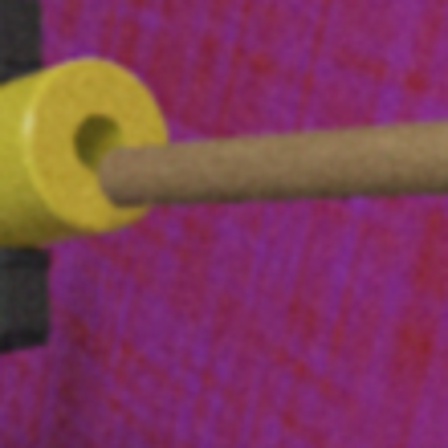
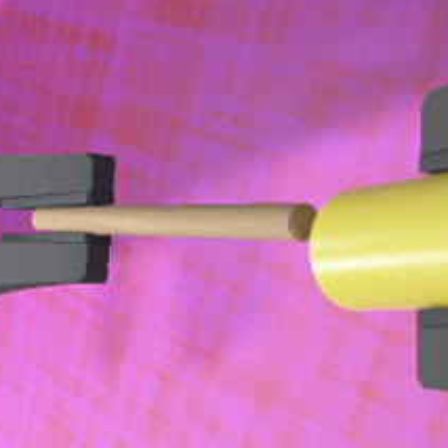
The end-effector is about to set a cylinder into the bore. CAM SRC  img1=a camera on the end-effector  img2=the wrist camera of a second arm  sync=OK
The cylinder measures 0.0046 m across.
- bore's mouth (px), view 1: (100, 144)
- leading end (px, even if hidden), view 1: (117, 177)
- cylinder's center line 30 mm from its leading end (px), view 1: (415, 159)
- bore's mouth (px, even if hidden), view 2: (353, 249)
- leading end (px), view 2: (307, 222)
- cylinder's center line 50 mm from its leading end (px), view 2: (92, 219)
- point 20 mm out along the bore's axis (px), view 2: (234, 260)
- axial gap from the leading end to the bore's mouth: 5.1 mm
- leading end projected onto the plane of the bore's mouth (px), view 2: (340, 217)
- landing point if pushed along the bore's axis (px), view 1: (79, 187)
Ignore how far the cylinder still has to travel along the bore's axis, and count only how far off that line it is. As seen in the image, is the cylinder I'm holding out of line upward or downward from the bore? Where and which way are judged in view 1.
downward
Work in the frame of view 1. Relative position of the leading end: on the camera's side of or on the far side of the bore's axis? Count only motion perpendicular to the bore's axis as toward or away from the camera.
camera's side
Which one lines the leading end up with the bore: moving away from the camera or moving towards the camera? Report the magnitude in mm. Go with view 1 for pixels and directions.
away, 2.9 mm
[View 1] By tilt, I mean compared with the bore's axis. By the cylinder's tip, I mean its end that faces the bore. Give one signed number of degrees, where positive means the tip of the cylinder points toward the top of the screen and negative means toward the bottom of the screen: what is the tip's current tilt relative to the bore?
7
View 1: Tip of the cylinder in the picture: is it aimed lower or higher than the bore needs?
higher
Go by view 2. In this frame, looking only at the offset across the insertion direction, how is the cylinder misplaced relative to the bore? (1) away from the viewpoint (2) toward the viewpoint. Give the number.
2
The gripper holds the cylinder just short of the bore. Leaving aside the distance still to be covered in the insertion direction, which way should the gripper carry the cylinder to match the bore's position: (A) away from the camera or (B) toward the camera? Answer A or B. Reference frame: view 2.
A
